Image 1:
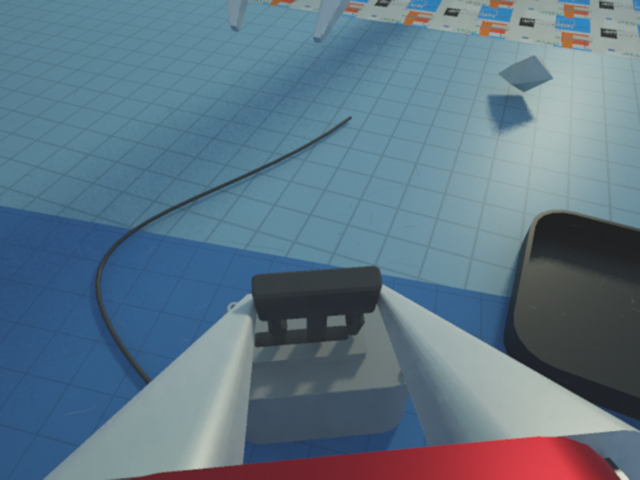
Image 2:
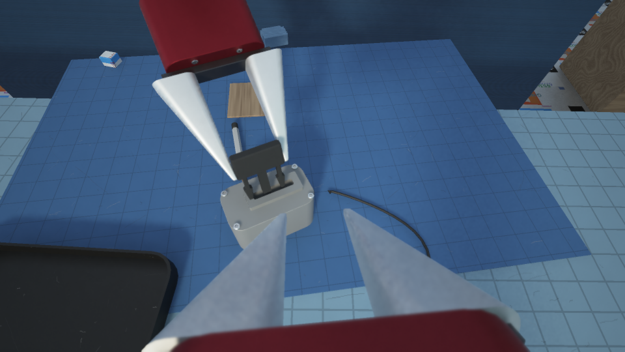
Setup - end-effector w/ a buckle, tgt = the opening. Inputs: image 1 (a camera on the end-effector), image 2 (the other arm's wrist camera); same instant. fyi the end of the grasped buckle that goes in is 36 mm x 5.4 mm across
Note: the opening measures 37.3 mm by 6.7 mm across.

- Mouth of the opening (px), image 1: (301, 336)
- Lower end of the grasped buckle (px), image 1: (316, 331)
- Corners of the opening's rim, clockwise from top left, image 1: (253, 332), (347, 325), (349, 339), (253, 347)
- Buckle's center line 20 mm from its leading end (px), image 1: (316, 313)
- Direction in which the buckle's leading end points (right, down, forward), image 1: [-0.01, 0.51, 0.86]
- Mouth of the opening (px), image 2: (273, 188)
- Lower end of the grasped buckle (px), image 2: (266, 190)
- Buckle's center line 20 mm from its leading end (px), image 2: (262, 174)
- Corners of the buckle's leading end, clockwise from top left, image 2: (248, 195), (282, 182), (285, 185), (249, 199)
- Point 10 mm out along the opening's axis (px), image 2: (272, 182)
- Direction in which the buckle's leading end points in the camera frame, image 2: [0.07, 0.69, 0.72]
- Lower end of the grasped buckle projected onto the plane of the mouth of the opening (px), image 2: (267, 191)
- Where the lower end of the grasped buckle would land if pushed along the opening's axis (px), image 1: (316, 334)
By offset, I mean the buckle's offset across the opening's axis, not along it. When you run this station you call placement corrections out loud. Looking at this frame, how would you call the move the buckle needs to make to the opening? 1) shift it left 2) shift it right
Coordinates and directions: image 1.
1
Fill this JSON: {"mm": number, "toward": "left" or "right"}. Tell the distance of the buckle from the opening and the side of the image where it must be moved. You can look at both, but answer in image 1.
{"mm": 6.0, "toward": "left"}
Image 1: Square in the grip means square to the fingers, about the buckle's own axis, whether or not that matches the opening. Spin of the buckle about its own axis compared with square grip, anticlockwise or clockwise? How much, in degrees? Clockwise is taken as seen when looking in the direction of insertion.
0 deg
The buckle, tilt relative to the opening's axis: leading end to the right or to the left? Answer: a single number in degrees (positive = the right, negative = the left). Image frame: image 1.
-1
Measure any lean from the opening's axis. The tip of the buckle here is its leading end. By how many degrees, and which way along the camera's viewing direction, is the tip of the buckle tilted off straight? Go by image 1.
12° away from the camera
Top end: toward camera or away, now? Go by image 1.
toward
